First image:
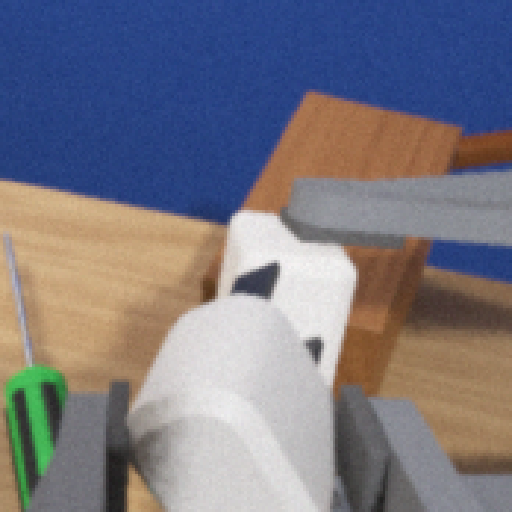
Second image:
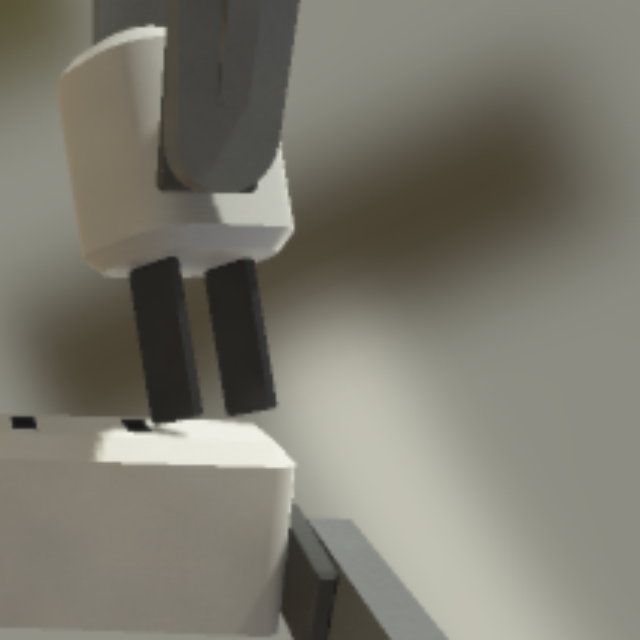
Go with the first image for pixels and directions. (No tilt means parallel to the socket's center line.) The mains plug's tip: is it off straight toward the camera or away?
Toward, by 3°.

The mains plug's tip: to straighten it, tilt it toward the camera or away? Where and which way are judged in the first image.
Away, by 3°.

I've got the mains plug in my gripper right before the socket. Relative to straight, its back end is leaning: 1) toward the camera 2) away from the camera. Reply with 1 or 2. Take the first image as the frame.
2

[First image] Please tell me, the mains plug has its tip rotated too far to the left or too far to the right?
Too far to the right.

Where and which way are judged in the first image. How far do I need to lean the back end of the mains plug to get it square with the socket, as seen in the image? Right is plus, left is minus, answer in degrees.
17°

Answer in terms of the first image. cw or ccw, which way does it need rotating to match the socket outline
cw

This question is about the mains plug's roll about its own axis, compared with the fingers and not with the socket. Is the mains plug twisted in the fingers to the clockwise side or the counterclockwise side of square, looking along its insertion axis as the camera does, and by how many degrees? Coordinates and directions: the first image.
the counterclockwise side, 33 degrees

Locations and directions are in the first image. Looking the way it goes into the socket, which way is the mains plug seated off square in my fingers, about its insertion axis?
Counterclockwise

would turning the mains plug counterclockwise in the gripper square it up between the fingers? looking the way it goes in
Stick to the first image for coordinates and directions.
no

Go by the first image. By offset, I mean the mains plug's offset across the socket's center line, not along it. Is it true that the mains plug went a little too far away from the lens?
No

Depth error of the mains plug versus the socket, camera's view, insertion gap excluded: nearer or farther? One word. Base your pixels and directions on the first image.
nearer

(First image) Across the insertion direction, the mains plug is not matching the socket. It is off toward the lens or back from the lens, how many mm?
Toward the lens, 14.5 mm.

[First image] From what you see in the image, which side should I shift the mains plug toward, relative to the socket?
The left
